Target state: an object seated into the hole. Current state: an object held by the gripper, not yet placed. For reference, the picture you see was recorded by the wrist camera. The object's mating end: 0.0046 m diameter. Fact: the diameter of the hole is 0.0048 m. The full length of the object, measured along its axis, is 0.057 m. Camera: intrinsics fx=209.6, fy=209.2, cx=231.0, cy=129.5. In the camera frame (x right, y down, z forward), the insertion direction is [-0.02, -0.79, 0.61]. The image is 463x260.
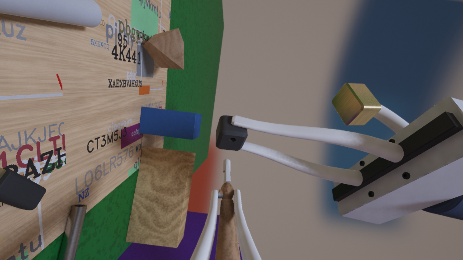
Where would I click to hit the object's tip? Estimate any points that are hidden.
[226, 160]

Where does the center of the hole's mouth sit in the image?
[232, 139]

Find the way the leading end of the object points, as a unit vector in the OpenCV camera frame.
[-0.02, -0.79, 0.61]

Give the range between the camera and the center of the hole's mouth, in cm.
15.0 cm

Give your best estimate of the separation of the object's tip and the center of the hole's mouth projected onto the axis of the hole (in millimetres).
18.2

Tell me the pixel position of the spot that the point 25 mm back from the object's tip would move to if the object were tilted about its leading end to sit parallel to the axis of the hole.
[227, 198]

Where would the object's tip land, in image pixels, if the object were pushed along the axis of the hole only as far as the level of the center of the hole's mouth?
[226, 138]

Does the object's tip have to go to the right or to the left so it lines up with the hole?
Right
